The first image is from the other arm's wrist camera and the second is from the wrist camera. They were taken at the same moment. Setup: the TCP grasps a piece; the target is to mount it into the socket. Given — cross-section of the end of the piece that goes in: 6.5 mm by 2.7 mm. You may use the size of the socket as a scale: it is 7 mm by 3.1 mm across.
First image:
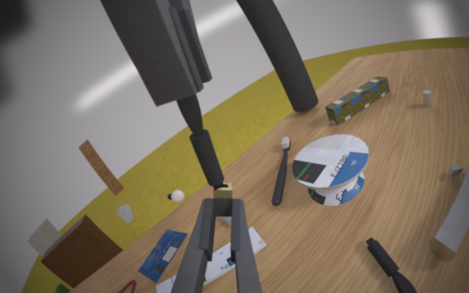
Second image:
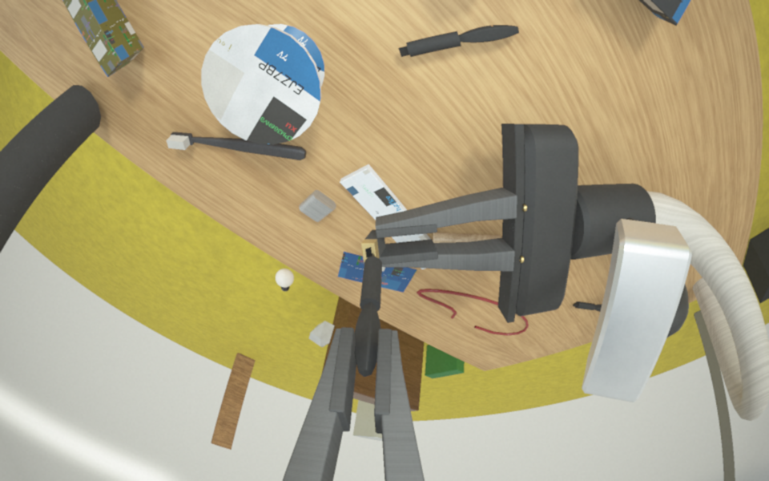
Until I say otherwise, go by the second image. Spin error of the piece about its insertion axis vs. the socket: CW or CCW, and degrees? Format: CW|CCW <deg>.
CCW 25
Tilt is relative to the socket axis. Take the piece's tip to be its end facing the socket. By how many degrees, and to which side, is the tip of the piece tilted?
12° to the left
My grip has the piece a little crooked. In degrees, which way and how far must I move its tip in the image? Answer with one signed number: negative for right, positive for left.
-12°
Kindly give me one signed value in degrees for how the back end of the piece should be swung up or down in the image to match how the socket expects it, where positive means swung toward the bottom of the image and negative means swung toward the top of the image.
-11°
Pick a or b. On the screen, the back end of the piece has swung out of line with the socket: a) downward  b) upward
a
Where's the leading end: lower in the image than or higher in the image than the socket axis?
Lower
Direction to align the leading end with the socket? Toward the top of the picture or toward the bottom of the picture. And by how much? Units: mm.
Up, 2.0 mm
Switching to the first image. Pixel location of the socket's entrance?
(222, 185)
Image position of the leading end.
(218, 187)
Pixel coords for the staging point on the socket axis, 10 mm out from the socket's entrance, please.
(222, 172)
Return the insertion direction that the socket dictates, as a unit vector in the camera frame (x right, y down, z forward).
[0.00, 0.92, 0.40]
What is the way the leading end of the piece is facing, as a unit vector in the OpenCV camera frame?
[0.21, 0.81, 0.55]
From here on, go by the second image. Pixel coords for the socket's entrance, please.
(368, 253)
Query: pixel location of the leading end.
(373, 257)
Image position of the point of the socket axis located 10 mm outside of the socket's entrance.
(363, 260)
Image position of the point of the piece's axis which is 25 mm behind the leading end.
(371, 287)
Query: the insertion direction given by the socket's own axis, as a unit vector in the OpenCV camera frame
[0.23, -0.36, 0.90]
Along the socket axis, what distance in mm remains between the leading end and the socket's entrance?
1.1 mm
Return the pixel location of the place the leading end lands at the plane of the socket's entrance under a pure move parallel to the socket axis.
(374, 256)
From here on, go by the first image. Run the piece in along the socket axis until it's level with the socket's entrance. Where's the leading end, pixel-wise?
(218, 188)
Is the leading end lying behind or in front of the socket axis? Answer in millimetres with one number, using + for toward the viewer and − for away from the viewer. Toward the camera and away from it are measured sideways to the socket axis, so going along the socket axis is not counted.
2.8
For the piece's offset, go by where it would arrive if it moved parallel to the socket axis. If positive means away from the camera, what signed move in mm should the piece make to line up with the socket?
+2.8 mm
